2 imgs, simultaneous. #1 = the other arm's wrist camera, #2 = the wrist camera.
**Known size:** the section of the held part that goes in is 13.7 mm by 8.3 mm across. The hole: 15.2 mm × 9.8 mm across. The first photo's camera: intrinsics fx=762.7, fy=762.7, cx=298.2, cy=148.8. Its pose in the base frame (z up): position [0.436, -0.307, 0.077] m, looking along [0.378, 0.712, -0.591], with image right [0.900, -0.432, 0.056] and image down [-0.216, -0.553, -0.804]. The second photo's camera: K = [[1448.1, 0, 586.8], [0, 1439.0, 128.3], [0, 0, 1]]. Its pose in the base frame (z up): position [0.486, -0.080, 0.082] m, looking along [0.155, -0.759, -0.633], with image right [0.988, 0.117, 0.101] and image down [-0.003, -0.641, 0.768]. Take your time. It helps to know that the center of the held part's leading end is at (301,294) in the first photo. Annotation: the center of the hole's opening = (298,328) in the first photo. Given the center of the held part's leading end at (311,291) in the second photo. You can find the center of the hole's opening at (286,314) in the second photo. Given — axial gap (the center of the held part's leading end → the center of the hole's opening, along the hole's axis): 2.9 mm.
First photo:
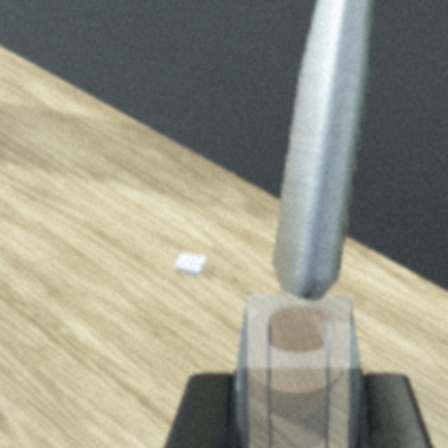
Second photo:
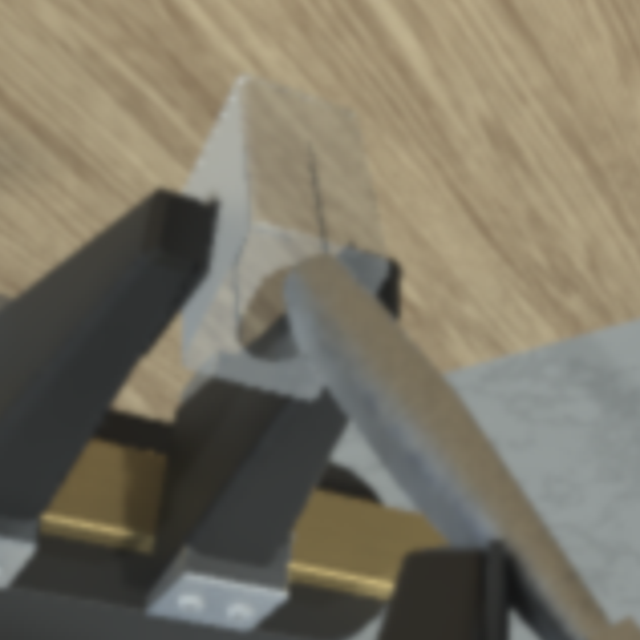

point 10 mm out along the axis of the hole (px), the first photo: (298,270)
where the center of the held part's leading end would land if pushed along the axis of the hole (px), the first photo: (301,310)

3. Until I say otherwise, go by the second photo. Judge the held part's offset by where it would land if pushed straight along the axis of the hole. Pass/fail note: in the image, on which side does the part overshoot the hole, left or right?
Right

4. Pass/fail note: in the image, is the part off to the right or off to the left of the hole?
Off to the right

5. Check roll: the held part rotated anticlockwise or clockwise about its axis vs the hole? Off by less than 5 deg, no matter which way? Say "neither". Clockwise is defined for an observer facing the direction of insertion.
anticlockwise
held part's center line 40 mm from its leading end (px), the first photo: (336,56)
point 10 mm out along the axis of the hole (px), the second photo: (291,365)

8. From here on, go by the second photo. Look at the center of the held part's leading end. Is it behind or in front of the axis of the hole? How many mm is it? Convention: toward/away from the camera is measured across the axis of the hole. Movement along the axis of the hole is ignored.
in front, 5.1 mm

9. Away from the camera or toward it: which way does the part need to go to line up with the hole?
away

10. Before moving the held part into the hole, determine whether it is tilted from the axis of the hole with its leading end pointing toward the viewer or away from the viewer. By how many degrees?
away, 9 deg

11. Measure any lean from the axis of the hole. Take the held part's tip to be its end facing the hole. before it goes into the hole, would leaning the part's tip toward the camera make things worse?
no

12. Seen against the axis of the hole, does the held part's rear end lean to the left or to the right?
right

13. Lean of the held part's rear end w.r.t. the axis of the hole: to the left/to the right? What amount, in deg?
right, 15 deg
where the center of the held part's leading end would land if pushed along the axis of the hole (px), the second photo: (309,277)
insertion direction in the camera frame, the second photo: [-0.24, -0.50, 0.83]
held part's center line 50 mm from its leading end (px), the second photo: (484,511)

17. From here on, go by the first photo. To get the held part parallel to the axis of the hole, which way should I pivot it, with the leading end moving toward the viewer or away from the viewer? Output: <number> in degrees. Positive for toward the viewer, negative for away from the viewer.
-15

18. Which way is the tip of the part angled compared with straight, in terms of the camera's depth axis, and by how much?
Toward the camera, 15°
